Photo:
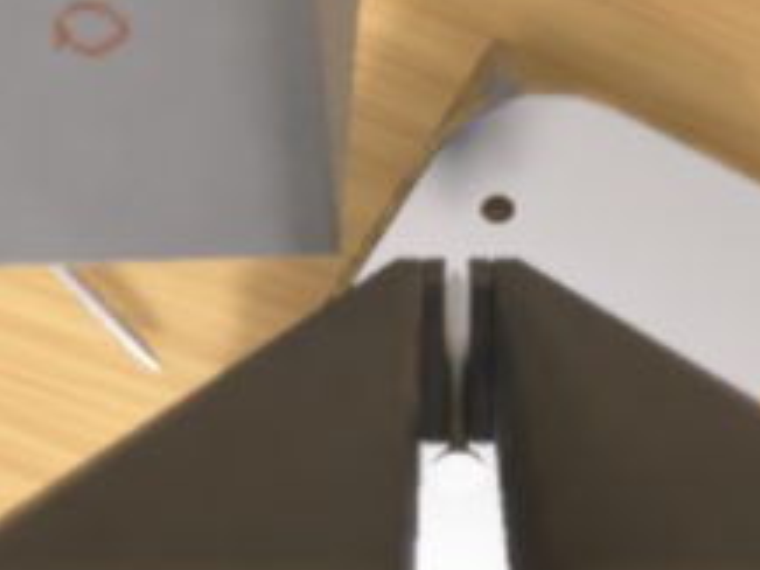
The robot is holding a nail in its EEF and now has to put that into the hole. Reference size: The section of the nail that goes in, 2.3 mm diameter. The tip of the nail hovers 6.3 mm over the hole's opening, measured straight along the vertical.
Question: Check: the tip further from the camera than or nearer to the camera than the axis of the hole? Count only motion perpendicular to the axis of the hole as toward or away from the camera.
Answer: Further

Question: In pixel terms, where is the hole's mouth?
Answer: (497, 209)

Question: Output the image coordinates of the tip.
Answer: (455, 268)

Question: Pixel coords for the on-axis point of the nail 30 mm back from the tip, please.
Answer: (458, 434)

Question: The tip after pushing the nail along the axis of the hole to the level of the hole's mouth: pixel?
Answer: (455, 239)

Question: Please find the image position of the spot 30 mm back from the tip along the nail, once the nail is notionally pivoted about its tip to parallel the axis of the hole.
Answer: (459, 434)

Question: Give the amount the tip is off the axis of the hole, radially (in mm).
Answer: 6.3 mm
